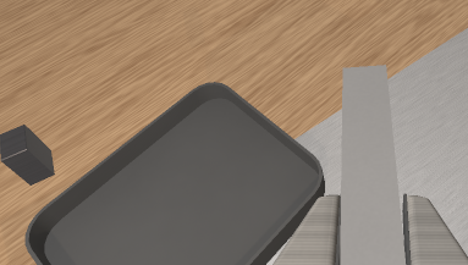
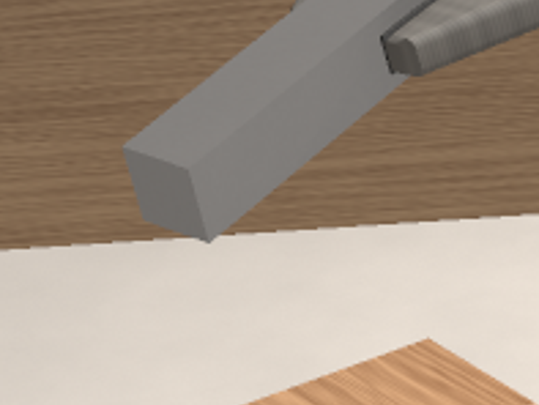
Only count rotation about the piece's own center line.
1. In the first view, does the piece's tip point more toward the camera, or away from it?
away
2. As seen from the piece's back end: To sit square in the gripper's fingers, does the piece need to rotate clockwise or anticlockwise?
clockwise
